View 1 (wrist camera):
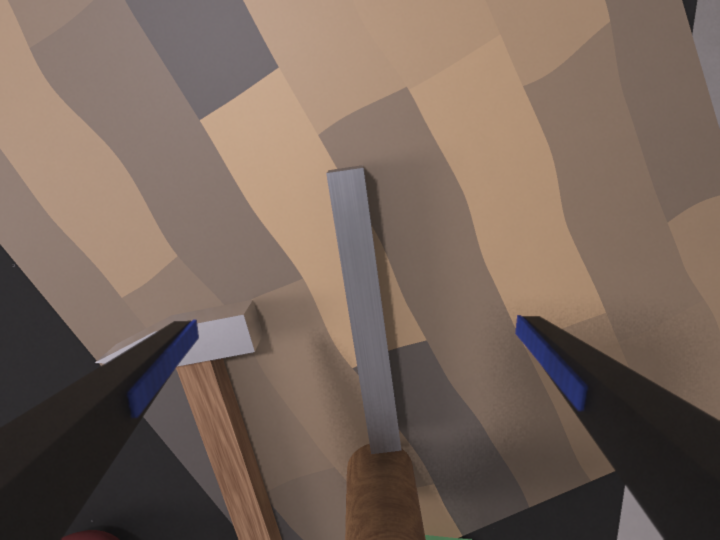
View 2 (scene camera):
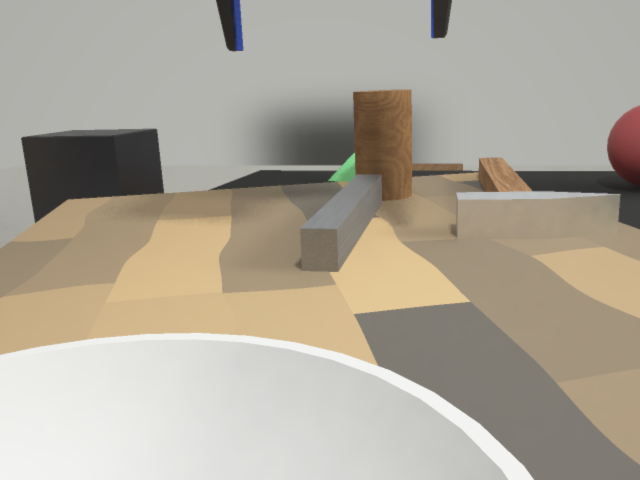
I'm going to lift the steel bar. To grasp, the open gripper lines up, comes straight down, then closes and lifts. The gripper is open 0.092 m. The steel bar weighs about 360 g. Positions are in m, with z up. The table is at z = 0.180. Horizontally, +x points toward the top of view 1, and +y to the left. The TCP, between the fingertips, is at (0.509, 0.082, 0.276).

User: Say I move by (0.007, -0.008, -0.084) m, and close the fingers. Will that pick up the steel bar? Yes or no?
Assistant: Yes

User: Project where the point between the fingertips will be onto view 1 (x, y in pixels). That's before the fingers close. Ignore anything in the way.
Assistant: (373, 238)
